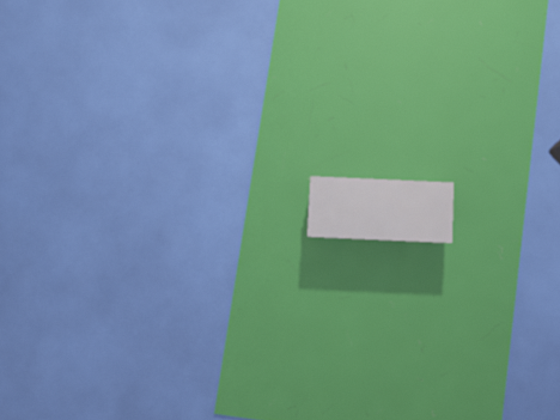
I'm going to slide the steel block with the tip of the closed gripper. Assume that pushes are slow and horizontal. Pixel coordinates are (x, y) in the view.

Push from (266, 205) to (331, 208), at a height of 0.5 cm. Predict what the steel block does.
It slides along with almost no turn.
